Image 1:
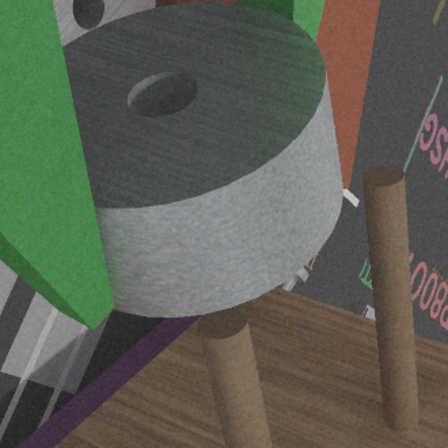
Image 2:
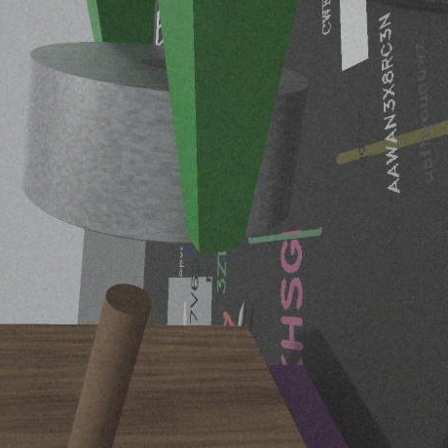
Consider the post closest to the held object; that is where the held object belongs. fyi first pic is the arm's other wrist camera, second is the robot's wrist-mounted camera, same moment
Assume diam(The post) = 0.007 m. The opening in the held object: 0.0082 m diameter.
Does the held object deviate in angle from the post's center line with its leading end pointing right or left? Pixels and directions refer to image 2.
right

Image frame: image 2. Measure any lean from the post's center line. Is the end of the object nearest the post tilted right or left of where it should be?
right

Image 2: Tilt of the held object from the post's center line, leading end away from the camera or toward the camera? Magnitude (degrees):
toward, 8°

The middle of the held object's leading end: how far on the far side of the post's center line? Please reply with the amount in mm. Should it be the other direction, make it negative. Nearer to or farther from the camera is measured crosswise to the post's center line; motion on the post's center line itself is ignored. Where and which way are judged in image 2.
-0.2
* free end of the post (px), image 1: (222, 322)
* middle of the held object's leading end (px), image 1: (197, 205)
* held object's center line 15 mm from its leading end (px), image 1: (168, 111)
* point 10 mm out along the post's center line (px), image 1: (209, 264)
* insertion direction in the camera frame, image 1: [0.13, 0.79, 0.60]
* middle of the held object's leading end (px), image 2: (158, 187)
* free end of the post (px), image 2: (128, 298)
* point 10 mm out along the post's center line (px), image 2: (143, 241)
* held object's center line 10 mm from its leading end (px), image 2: (165, 118)
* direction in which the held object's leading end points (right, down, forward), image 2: [-0.11, 0.97, 0.19]
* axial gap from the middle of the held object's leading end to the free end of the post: 19.0 mm
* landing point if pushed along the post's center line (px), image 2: (129, 299)
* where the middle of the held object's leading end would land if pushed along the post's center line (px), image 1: (223, 322)
